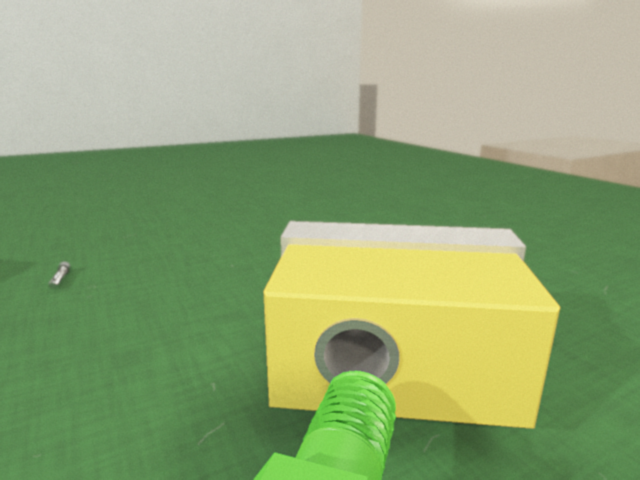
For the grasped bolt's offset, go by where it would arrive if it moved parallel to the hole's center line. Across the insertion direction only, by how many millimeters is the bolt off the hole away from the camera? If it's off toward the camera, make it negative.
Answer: +1.8 mm

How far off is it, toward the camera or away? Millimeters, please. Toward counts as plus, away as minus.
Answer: -1.8 mm

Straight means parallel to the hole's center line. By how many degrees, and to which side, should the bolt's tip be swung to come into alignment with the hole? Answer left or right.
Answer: 11 degrees, left

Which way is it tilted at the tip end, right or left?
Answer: right

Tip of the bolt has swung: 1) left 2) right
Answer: 2

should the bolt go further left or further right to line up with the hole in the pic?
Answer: further left

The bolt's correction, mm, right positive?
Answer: -2.1 mm
